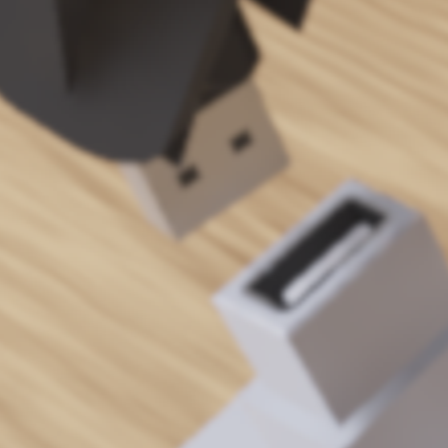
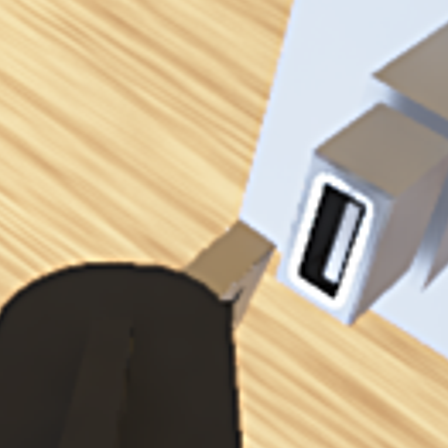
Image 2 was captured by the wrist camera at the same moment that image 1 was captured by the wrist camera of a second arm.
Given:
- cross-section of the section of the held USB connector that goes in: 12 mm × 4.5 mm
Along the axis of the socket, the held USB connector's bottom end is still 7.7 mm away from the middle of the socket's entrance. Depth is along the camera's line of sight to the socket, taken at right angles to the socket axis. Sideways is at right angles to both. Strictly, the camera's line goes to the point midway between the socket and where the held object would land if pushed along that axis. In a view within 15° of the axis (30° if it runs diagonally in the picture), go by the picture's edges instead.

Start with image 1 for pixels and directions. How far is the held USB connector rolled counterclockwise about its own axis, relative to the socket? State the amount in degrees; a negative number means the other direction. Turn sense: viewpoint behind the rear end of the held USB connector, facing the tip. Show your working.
Across its tip, its midline runs from (162, 232) to (279, 154)
Matched to the socket, that would run from (168, 236) to (273, 150)
So it's rolled about 7° clockwise
Answer: -7

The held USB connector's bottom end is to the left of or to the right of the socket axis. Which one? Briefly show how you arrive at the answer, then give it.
Tip at (221, 192), socket at (318, 252)
Gap along the axis ≈ 7.7 mm
Pushed straight in, it lands at (256, 253)
Its miss has a component of 54.3 px left
Scale that way ≈ 11.85 px/mm
Offset = 54.3 / 11.85 = 4.6 mm
Answer: left

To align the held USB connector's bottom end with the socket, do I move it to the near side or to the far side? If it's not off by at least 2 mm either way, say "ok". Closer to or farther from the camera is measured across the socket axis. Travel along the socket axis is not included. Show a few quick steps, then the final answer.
Image 1: tip at (221, 192), socket at (318, 252)
Image 2: tip at (239, 273), socket at (330, 242)
Let g be the gap along the axis, d the offset away from image 1's camera, and s the offset to the right in image 1
s ≈ -4.6 mm
In image 1 it looks 7.9 mm out along the axis: 0.75 g + 0.66 d + 0.01 s = 7.9
In image 2 it looks -3.3 mm across the axis (down is positive): -1.0 d - 0.01 s = -3.3
Solving: g = 7.7 mm, d = 3.3 mm
Answer: near side

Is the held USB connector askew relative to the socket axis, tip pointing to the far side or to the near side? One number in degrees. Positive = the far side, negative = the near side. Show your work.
Tip at (221, 192)
10 mm back along its center line: (180, 109)
If it were straight, that would be at (173, 108)
The difference has a component of 4.2 px to the near side
At about 7.61 px/mm, that's 4.2 / 7.61 = 0.6 mm
Its rear end leans asin(0.6 / 10) = 3° that way, so its tip points to the far side
Answer: 3

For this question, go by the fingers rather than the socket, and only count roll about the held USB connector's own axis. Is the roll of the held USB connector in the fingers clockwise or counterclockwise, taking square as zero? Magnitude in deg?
clockwise, 19°
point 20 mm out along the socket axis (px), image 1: (228, 86)
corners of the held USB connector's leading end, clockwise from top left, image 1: (146, 220), (263, 142), (295, 166), (178, 245)
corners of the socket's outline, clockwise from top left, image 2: (323, 178), (369, 205), (336, 303), (294, 276)
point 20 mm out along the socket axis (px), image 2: (208, 343)
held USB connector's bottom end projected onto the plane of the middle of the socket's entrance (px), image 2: (283, 238)

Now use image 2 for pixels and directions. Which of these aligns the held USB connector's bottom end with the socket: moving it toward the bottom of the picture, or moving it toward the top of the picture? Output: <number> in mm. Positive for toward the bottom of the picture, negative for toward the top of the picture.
3.2
